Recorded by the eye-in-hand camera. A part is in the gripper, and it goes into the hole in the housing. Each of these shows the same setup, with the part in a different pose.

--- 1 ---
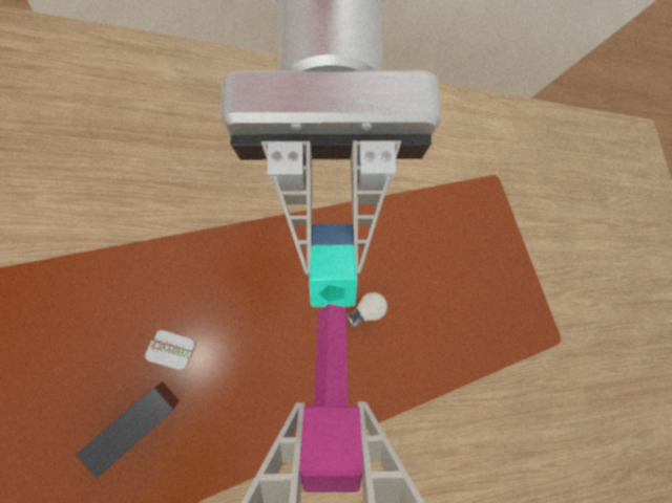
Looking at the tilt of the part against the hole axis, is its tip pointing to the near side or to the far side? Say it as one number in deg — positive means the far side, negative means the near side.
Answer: 3

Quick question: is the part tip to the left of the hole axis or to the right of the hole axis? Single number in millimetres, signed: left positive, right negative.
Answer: 0.1
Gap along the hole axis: 11.9 mm

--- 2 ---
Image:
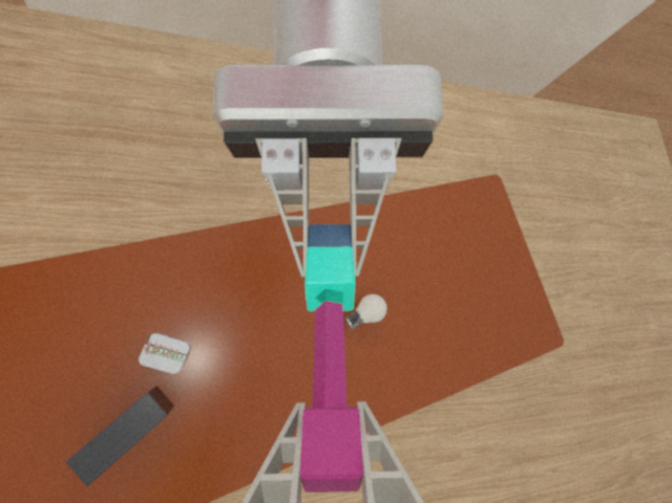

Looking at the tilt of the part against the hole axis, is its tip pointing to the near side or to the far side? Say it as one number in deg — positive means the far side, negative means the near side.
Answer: 0

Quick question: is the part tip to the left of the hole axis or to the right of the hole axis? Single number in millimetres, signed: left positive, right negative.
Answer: 0.0
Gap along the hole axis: 6.3 mm

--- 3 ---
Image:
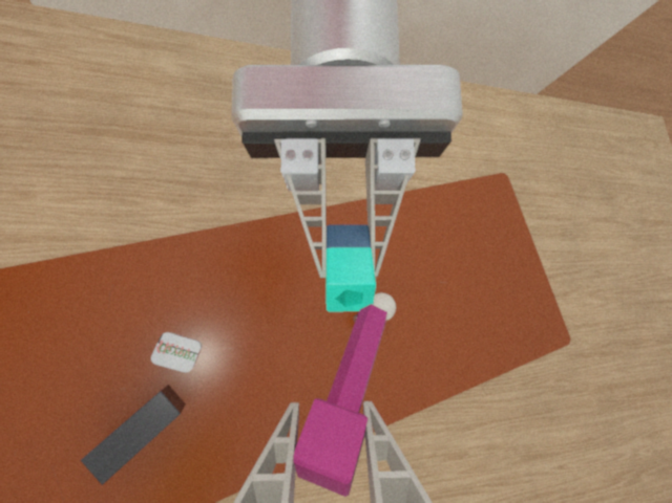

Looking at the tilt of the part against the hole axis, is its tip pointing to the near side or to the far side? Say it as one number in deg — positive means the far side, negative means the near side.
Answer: 3

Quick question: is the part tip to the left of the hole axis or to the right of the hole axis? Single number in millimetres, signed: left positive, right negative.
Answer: -10.0
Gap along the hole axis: 8.5 mm

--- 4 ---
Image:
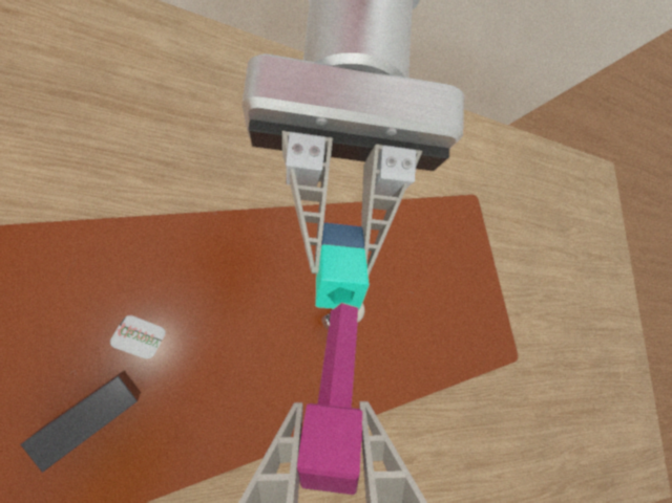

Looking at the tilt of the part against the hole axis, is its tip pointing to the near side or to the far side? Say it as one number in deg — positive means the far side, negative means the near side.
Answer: 3

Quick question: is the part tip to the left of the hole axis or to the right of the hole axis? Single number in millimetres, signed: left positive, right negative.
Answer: -1.7
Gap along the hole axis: 9.2 mm

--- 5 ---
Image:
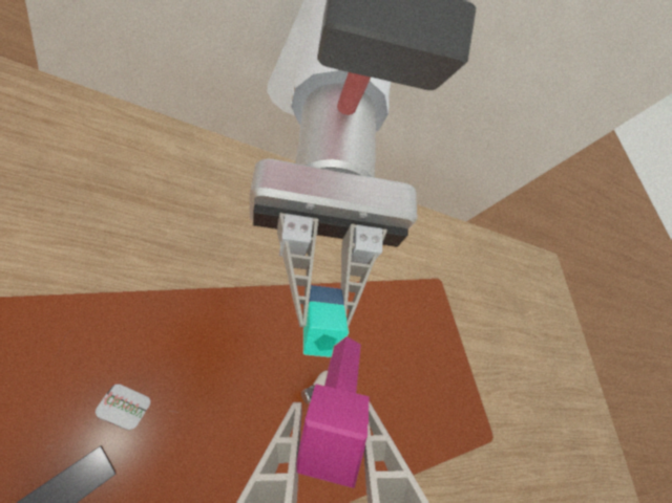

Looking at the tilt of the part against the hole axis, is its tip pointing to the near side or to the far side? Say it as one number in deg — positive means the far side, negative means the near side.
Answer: 19

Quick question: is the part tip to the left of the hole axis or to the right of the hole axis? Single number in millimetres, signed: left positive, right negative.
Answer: -10.7
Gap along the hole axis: 24.2 mm

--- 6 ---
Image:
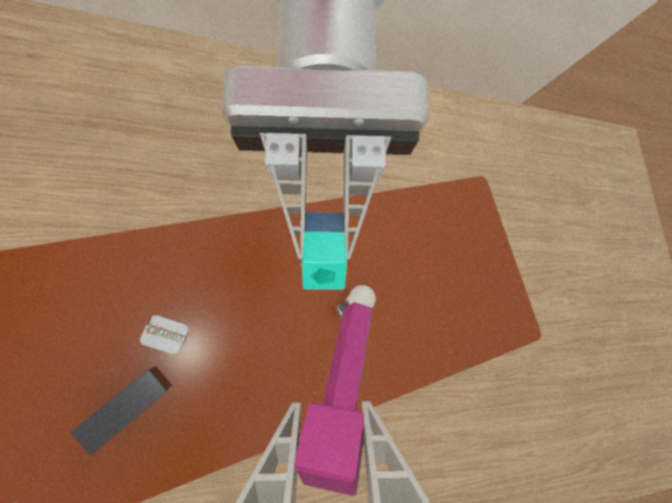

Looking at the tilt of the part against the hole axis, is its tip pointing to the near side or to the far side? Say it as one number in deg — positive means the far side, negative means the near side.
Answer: 0

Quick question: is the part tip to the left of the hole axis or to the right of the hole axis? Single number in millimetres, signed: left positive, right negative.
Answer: -15.6
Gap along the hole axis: 26.4 mm

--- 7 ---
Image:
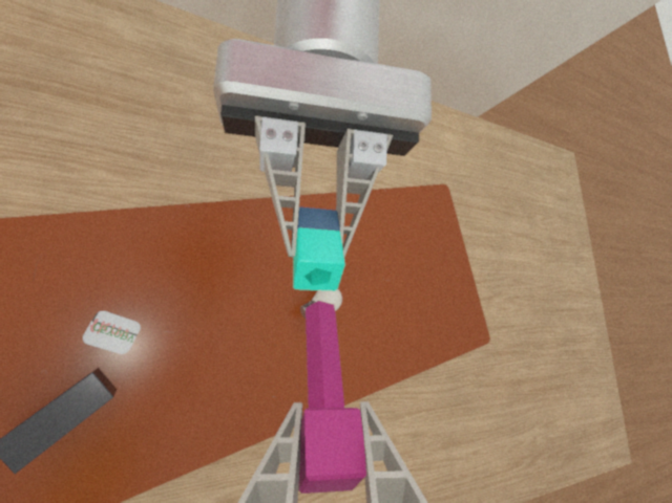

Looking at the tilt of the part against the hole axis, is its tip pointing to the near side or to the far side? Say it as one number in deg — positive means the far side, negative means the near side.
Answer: 0

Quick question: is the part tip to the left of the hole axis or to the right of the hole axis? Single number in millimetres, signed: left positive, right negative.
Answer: 0.0
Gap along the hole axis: 17.8 mm

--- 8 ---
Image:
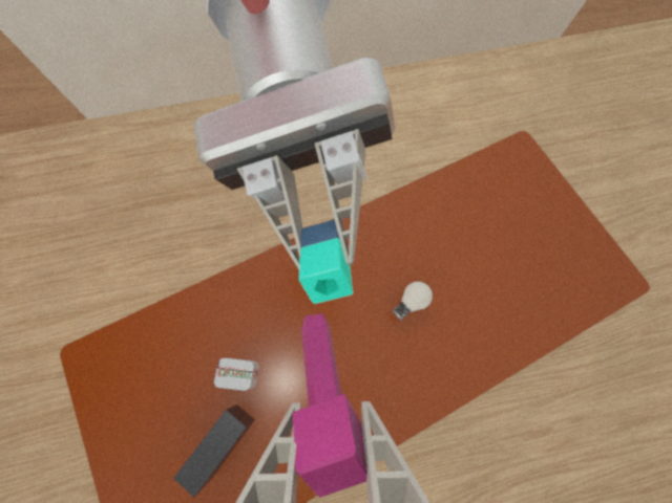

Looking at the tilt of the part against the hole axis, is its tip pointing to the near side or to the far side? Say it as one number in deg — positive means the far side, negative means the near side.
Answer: 10

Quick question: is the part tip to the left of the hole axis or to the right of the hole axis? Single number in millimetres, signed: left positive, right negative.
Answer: 5.8
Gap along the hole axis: 20.9 mm
